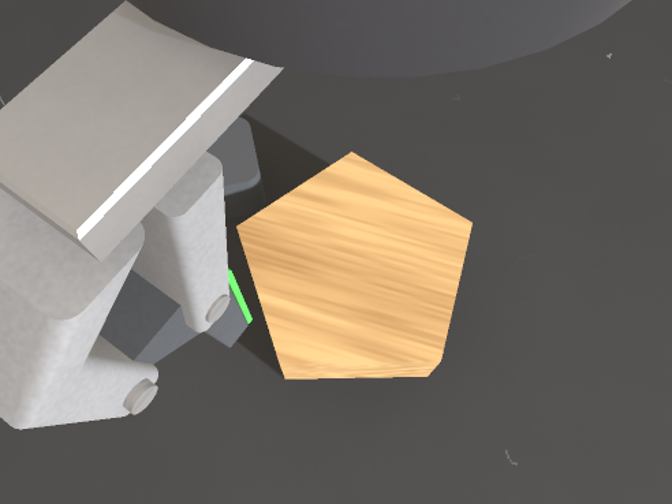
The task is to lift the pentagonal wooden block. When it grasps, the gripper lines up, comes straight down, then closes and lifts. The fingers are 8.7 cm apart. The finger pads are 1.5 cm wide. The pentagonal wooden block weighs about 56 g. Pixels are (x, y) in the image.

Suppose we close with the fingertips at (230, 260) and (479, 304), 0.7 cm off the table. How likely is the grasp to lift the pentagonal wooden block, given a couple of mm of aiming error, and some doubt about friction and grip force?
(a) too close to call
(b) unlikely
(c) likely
c
